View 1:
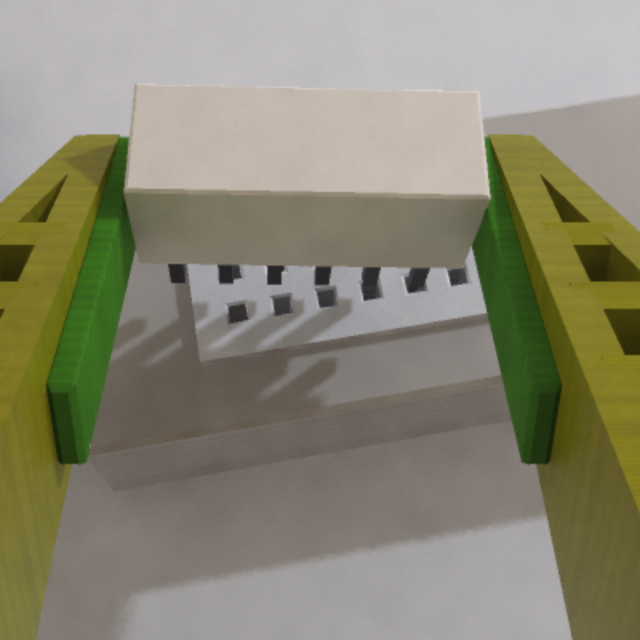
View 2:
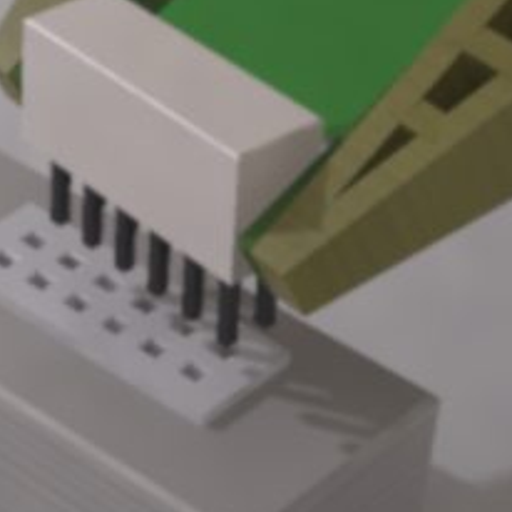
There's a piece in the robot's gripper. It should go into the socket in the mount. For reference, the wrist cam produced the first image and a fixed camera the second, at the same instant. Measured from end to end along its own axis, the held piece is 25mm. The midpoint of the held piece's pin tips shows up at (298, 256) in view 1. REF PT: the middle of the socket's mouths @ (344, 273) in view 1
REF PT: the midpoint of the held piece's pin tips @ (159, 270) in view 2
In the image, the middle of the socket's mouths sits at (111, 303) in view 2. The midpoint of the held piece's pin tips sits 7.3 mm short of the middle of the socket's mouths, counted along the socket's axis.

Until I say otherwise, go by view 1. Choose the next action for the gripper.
Swing the piece's back end 2° left and 2° toward the camera, pivoting on its lower end. Twist it 10° counterclockwise, as seen from its back end. Shift the piece 5 mm right and 1 mm away from the camera. Then slide it straight in.
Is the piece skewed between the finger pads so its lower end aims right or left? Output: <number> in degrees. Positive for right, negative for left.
-2
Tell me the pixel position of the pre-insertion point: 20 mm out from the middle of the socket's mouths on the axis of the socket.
(351, 196)
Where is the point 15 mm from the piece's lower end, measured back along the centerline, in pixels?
(303, 191)
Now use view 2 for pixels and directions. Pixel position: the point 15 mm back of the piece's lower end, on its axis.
(164, 149)
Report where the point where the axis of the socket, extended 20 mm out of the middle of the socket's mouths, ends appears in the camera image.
(128, 147)
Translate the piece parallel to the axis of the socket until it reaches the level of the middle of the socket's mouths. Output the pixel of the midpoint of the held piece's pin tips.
(153, 326)
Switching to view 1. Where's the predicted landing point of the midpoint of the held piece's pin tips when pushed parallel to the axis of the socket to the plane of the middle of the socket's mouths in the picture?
(298, 281)
